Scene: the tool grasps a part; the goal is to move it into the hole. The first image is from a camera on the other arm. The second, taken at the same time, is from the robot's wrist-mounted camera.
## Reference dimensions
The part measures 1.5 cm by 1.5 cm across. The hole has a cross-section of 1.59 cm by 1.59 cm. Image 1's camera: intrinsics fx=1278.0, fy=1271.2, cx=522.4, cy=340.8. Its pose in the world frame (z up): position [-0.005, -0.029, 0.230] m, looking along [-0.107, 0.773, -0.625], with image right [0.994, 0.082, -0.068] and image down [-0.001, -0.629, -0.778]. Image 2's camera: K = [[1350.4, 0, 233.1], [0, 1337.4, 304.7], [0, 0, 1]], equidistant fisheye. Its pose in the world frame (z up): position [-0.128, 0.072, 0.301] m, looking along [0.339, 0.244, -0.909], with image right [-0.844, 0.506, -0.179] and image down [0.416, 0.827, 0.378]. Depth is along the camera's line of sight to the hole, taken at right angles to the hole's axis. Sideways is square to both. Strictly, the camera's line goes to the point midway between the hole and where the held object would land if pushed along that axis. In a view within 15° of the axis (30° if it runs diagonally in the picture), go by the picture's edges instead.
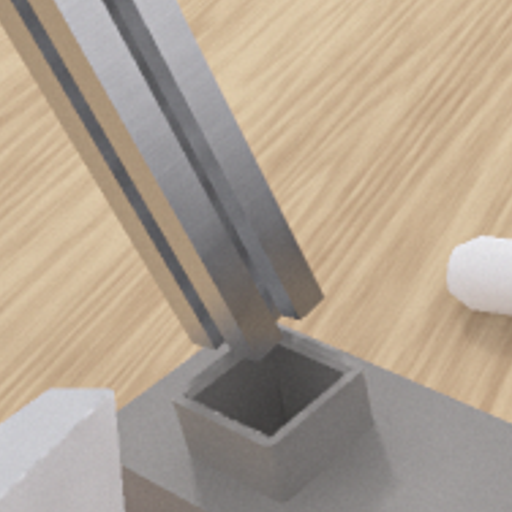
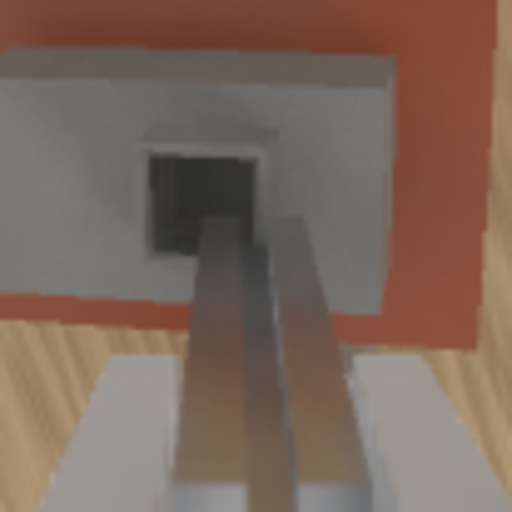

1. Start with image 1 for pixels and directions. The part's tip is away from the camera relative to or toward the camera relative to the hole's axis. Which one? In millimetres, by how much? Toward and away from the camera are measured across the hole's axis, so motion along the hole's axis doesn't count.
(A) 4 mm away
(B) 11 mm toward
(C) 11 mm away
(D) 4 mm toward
C
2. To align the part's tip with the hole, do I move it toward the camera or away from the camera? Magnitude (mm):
Toward, 11 mm
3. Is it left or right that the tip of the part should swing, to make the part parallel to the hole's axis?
Left
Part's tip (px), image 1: (258, 320)
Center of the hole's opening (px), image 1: (267, 381)
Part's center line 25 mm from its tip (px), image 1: (183, 184)
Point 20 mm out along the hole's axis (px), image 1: (239, 269)
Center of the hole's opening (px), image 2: (200, 208)
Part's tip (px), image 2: (252, 264)
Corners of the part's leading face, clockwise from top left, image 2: (202, 215), (303, 215), (302, 312), (202, 312)
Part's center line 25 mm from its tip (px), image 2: (255, 307)
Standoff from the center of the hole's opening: 3 mm
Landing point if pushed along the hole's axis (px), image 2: (256, 257)
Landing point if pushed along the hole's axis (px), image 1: (262, 335)
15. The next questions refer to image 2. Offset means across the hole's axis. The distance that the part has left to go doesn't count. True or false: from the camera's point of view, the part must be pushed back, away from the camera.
False
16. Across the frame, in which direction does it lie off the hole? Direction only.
right
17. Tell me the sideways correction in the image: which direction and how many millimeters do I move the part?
Left, 11 mm
